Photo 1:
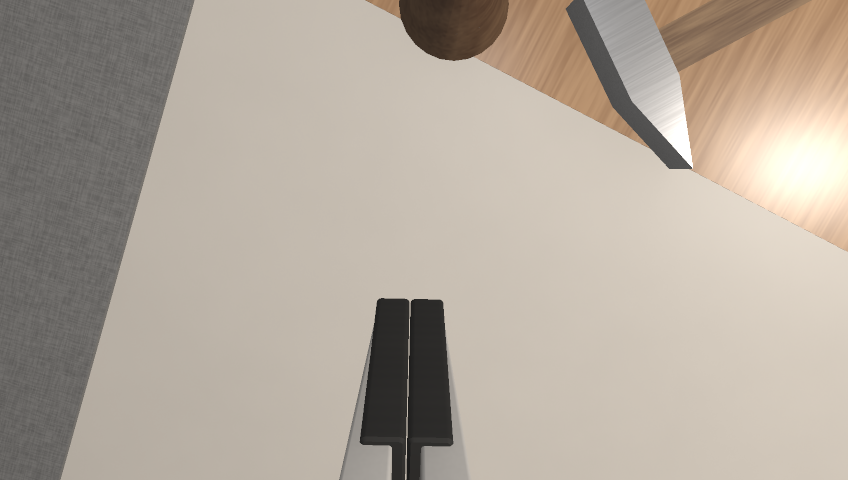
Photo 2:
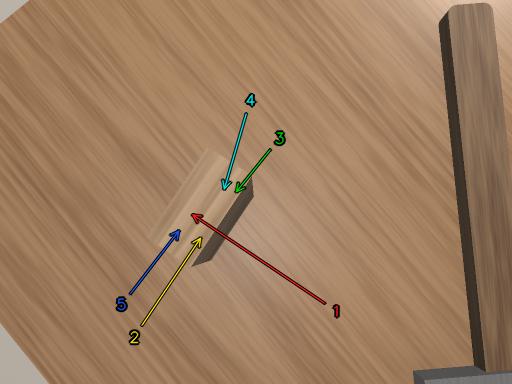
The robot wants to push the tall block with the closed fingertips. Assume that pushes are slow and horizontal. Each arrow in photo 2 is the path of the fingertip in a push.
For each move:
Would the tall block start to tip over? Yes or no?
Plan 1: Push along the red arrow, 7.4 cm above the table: Yes
